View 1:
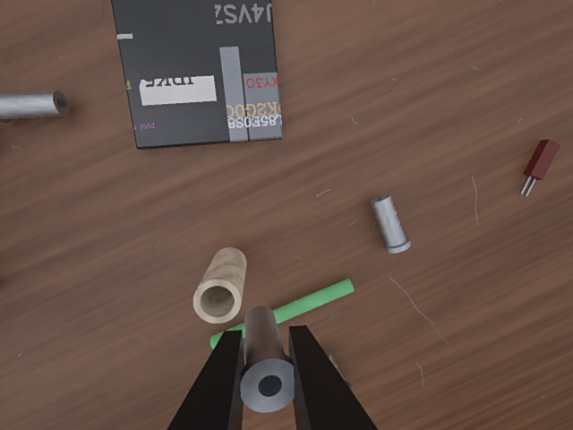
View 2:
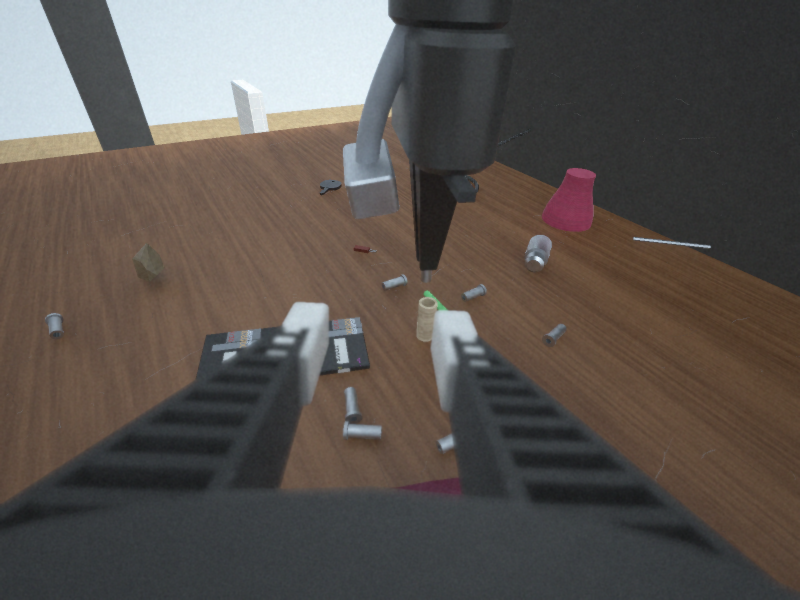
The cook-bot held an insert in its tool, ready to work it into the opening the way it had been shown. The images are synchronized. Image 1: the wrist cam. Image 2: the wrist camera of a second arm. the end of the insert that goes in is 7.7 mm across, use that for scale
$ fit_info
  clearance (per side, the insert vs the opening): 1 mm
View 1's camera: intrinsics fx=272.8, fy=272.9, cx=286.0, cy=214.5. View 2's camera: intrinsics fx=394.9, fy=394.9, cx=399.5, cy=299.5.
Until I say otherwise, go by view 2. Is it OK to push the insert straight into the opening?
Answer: Not yet. Swing the insert's back end 5 degrees toward the viewer, pivoting on its leading end. Move the insert 3.2 mm to the right and 11.7 mm toward the viewer. Then slide it straight in.
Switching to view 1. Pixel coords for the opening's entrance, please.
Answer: (217, 301)
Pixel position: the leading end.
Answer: (259, 320)
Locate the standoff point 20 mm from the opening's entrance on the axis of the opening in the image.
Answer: (202, 346)
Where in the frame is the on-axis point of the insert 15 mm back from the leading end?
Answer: (266, 361)
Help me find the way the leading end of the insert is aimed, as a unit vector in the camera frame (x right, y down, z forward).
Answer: [-0.18, -0.16, 0.97]
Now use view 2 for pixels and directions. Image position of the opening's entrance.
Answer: (428, 302)
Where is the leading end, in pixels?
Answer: (425, 280)
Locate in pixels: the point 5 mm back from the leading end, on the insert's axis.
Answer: (426, 274)
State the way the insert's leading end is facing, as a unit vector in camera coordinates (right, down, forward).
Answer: [-0.02, 0.83, 0.55]
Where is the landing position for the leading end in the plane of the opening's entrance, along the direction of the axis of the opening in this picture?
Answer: (424, 292)
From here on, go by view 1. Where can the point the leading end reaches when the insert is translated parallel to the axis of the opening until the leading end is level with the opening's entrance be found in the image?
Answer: (260, 298)
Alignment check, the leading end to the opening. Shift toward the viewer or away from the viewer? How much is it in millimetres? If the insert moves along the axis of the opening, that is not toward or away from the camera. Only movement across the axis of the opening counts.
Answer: 2.5 mm away
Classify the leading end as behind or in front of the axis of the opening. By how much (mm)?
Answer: 2.5 mm in front
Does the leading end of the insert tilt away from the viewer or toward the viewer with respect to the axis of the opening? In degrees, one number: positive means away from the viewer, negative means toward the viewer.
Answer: 1
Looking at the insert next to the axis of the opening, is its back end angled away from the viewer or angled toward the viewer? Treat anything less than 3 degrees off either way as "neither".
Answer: neither
